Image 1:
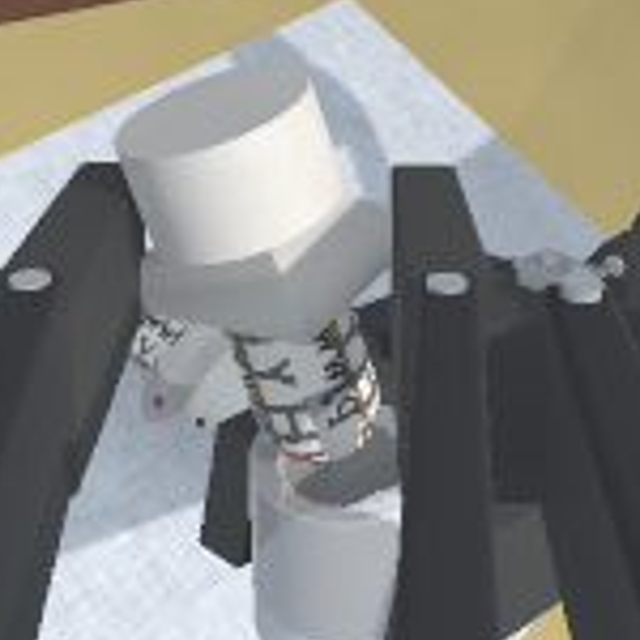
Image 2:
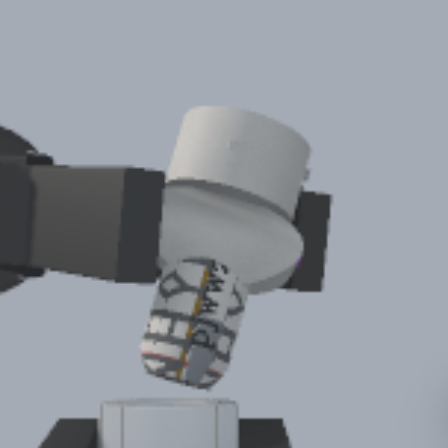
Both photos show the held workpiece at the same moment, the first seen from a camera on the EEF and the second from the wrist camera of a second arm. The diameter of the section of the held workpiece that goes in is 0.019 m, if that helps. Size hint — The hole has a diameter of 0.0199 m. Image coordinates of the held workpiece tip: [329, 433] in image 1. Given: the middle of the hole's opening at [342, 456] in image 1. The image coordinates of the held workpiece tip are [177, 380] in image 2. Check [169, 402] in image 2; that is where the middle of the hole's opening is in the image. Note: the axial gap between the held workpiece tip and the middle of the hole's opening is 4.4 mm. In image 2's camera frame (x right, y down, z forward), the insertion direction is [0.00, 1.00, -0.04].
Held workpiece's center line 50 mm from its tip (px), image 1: [225, 145]
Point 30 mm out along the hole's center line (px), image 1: [343, 291]
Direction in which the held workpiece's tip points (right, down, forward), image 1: [0.29, 0.90, 0.32]
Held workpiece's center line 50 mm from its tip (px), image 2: [240, 160]
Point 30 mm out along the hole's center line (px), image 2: [169, 258]
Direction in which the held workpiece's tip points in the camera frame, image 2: [-0.26, 0.95, -0.18]
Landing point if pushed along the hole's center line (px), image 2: [177, 401]
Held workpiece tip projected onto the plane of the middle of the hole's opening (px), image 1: [329, 456]
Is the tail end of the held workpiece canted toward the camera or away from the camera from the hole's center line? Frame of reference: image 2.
Away
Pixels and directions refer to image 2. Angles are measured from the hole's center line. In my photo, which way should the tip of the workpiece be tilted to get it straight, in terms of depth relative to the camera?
Away from the camera
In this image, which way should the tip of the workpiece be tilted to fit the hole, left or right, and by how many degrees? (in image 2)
Right, 16 degrees
